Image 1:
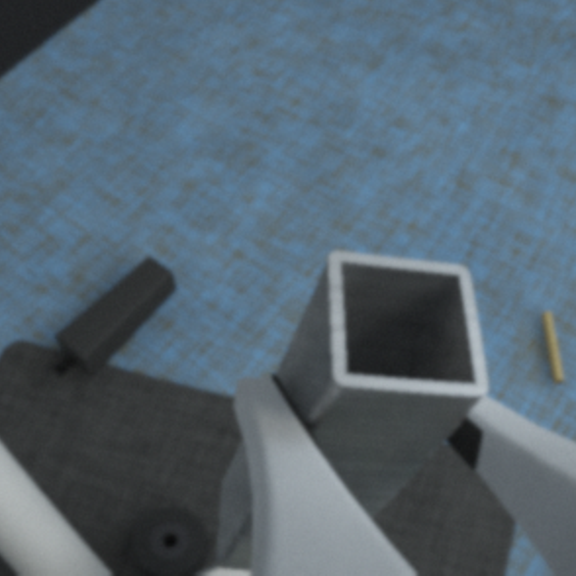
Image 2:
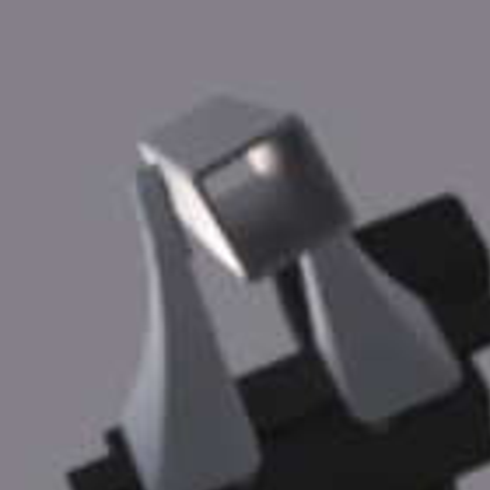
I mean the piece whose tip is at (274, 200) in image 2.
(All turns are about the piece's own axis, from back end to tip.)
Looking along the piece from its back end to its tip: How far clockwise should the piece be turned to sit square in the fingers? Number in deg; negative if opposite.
-8

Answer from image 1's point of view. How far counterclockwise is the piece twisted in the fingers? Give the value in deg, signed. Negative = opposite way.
-8

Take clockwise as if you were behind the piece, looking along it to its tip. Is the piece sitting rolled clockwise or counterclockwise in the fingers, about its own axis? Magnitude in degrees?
8° clockwise

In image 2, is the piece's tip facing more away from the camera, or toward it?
Toward

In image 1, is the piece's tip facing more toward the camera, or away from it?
Away
